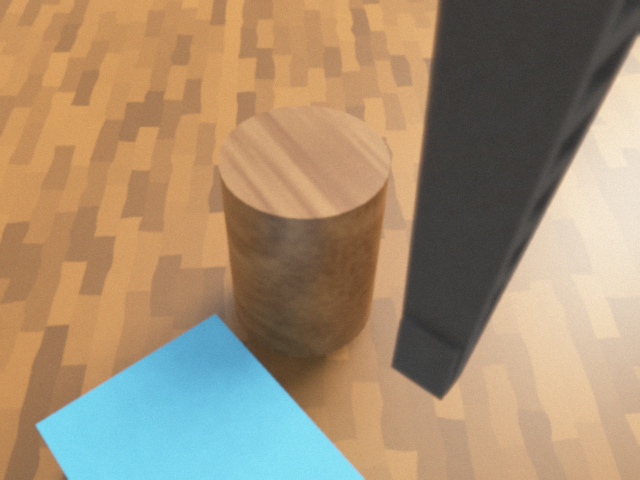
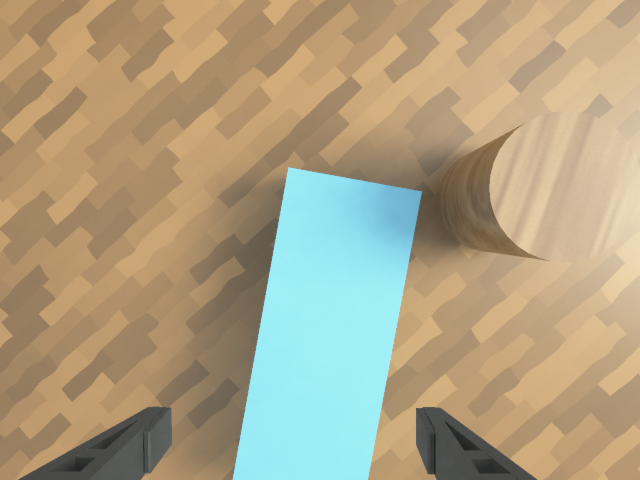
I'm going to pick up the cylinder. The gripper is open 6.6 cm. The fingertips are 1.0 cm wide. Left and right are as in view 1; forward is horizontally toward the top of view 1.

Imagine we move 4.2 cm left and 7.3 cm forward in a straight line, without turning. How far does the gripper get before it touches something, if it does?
All the way
